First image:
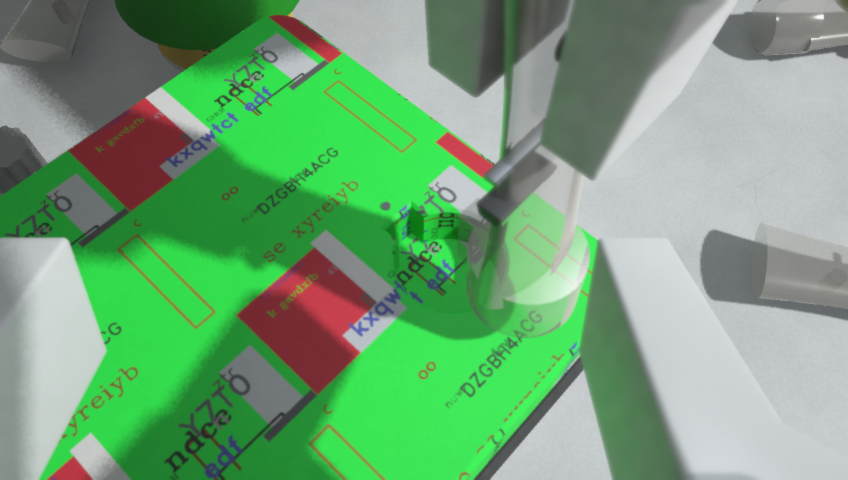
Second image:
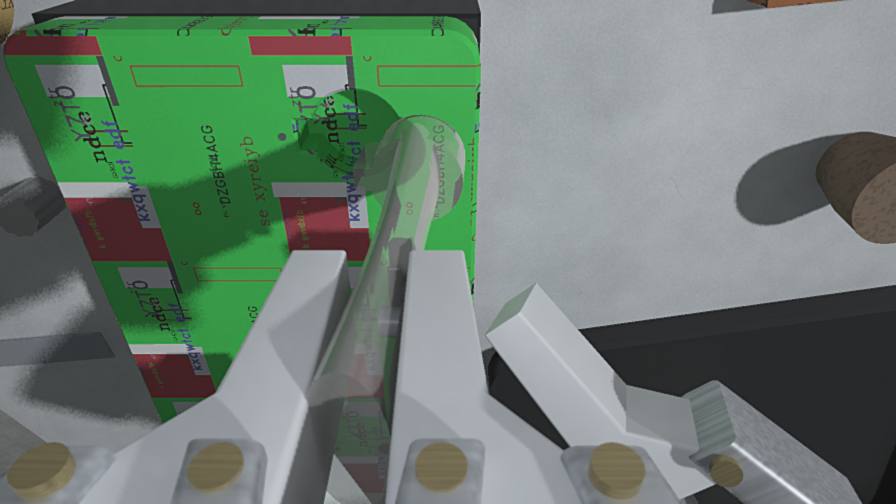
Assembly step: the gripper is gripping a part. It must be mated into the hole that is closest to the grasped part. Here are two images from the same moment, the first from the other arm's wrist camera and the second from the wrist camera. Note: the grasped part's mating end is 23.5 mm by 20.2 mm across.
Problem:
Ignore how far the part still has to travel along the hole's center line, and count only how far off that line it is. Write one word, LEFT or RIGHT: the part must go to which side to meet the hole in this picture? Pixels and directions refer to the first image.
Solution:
LEFT

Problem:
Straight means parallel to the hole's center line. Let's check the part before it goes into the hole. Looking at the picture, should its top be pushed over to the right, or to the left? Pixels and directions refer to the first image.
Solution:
Right

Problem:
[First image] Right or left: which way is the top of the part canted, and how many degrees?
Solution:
Left, 3 degrees

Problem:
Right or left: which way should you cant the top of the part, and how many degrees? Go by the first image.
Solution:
Right, 3 degrees

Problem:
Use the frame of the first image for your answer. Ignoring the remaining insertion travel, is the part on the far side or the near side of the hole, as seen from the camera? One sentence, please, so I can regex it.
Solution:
It is on the near side.

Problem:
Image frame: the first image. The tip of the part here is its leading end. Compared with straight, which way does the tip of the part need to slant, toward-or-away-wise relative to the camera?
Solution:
Away from the camera

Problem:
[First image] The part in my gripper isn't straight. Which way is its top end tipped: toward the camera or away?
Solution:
Away from the camera.

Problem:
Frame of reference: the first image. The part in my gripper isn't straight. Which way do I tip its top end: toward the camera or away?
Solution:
Toward the camera.
